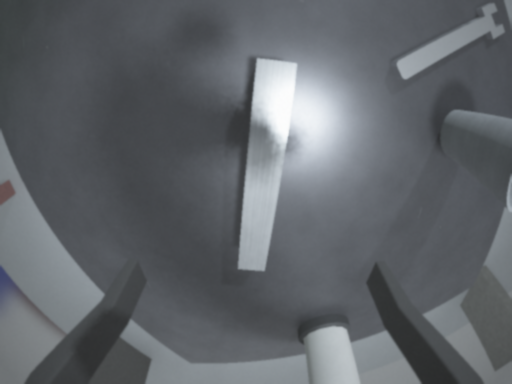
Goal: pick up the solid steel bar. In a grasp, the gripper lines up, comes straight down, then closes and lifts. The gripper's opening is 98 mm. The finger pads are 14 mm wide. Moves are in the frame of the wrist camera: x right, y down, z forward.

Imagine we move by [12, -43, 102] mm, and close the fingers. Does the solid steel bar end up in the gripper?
Yes.

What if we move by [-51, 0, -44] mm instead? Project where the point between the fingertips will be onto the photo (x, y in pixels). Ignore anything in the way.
[71, 317]

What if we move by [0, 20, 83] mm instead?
[255, 263]

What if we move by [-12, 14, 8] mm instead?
[228, 300]

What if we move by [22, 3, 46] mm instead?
[293, 253]
